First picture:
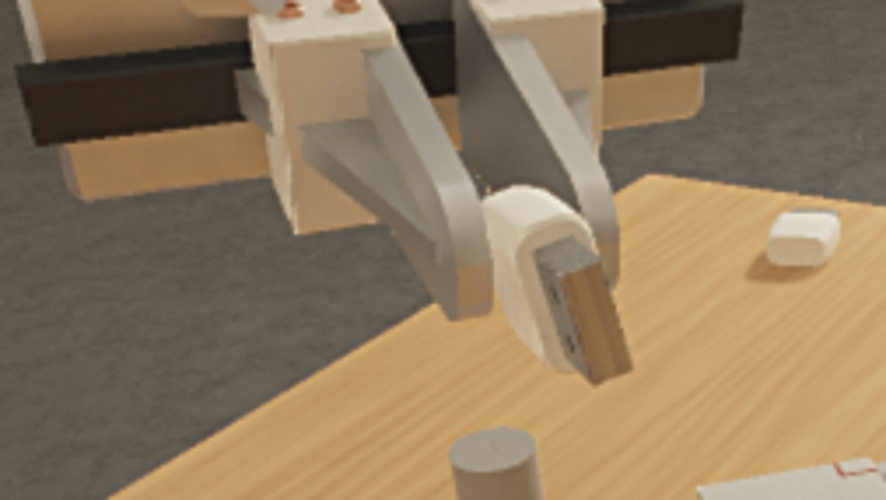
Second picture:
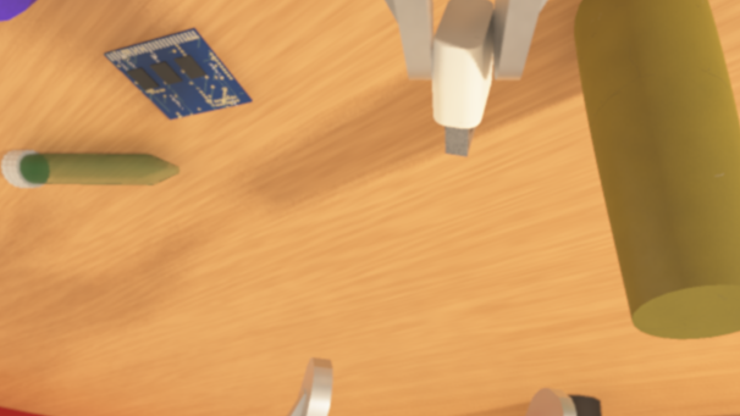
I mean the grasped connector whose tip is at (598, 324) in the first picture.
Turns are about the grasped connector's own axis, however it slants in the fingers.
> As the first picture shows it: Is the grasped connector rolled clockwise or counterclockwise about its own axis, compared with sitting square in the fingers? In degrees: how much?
12 degrees counterclockwise
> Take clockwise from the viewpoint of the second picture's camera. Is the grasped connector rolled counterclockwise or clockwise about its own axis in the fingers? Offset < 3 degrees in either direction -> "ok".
clockwise
